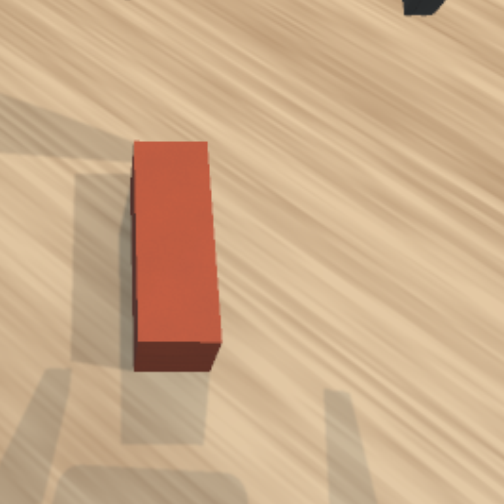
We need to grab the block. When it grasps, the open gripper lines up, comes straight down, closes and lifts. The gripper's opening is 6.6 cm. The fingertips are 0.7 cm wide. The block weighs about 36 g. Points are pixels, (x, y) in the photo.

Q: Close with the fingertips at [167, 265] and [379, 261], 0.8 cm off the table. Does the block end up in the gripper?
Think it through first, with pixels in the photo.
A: Way in: a finger hits the block at [167, 231].
Answer: No
